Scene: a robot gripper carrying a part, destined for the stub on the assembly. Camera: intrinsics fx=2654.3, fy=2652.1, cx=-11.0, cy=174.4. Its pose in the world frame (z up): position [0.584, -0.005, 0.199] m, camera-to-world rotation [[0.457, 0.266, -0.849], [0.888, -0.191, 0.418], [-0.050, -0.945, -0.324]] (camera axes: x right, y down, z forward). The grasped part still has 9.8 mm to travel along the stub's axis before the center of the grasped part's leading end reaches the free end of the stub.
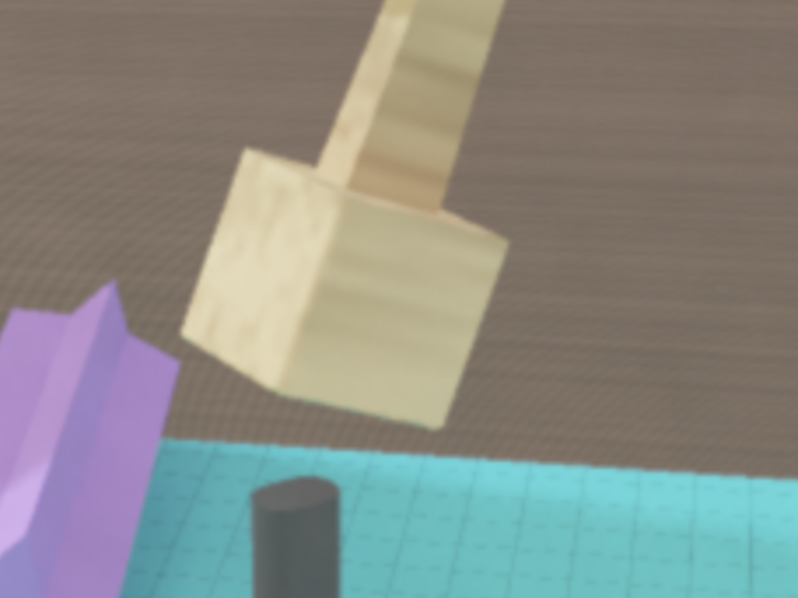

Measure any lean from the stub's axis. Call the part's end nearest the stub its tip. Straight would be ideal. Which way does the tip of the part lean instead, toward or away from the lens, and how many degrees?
Toward the lens, 14°

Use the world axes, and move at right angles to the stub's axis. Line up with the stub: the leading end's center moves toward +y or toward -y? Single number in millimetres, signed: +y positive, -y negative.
-1.0

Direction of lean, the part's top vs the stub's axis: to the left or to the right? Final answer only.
Right

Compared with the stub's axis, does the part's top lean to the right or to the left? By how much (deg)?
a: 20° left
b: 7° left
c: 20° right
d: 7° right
c

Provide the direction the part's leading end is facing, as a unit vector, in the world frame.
[0.00, -0.41, -0.91]

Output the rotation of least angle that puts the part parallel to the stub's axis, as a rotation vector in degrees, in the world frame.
[24, 0, 0]

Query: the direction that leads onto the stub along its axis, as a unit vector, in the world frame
[0.00, 0.00, -1.00]

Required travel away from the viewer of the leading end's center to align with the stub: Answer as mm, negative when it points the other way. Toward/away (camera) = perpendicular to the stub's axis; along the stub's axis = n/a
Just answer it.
0.1

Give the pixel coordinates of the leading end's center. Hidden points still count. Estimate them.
(309, 382)

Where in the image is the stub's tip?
(295, 492)

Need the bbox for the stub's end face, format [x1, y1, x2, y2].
[250, 475, 340, 510]

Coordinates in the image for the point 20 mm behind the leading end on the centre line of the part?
(393, 145)

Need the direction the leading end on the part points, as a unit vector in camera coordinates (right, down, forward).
[-0.32, 0.94, 0.12]

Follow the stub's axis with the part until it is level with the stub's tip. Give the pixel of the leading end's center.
(311, 493)

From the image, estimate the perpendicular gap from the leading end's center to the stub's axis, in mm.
1.3 mm
